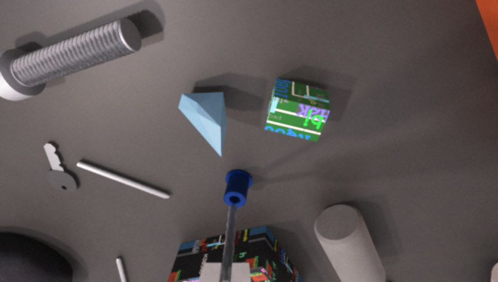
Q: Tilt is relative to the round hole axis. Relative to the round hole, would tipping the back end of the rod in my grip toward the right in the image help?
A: No
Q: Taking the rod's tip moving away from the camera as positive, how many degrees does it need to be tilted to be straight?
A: -20.0°
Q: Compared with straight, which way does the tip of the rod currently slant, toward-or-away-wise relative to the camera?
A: Away from the camera
